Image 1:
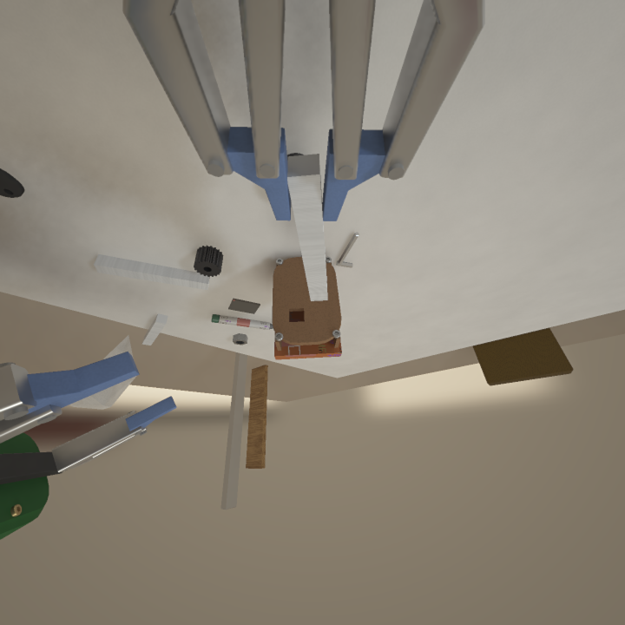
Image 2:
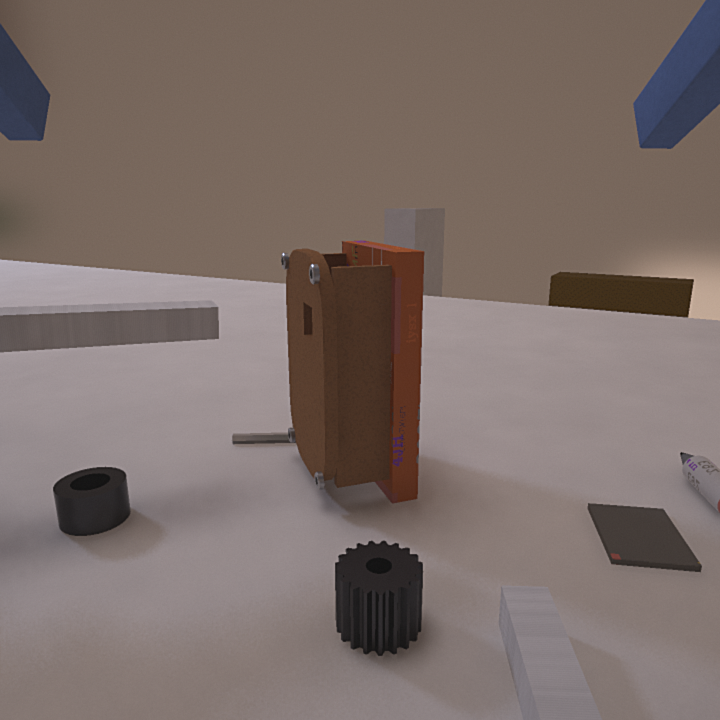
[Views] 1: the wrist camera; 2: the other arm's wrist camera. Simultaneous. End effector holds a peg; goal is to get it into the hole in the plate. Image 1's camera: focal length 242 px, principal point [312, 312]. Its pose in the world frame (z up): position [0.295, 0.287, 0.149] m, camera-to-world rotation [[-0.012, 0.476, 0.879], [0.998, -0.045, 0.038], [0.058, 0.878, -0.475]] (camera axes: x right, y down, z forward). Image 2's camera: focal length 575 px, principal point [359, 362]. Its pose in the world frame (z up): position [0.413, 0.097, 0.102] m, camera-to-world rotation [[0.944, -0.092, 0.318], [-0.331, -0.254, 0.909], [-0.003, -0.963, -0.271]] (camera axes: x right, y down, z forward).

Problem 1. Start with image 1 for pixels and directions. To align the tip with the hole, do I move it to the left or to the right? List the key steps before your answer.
Tip at [319, 293], hole at [296, 315]
Gap along the axis ≈ 28.8 mm
Pushed straight in, it lands at [317, 313]
Its miss has a component of 21.1 px to the right
Scale that way ≈ 1.31 px/mm
Offset = 21.1 / 1.31 = 16.1 mm
Answer: Left
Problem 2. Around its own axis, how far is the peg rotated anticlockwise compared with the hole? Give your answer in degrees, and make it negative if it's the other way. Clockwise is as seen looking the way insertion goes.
-3
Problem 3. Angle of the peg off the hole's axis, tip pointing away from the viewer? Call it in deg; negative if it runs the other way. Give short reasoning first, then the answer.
If it were straight, the peg would be seen about 33° from end-on
It's seen about 30° from end-on
Its back end leans 33 - 30 = 3° toward the viewer, so its tip points away from the viewer
Answer: +3
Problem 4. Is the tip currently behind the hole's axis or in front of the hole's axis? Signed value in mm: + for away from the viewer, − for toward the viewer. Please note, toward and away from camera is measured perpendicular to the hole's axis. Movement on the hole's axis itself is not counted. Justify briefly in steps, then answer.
Image 1: tip at [319, 293], hole at [296, 315]
Image 2: tip at [215, 319], hole at [307, 321]
Let g be the gap along the axis, d the offset away from image 1's camera, and s the offset to the right in image 1
s ≈ 16.2 mm
In image 1 it looks 12.9 mm out along the axis: 0.47 g + 0.88 d - 0.08 s = 12.9
In image 2 it looks 31.8 mm out along the axis: 0.97 g + 0.06 d + 0.23 s = 31.8
Solving: g = 28.9 mm, d = 0.7 mm
Answer: +0.7
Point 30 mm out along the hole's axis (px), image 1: [294, 293]
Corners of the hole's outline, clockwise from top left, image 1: [288, 308], [303, 308], [304, 321], [289, 322]
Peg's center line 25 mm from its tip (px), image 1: [316, 271]
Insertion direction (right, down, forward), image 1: [-0.01, 0.48, 0.88]
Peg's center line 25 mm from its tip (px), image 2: [138, 322]
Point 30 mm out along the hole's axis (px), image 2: [216, 328]
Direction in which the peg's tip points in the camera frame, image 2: [0.90, -0.08, 0.42]
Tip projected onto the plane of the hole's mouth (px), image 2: [296, 313]
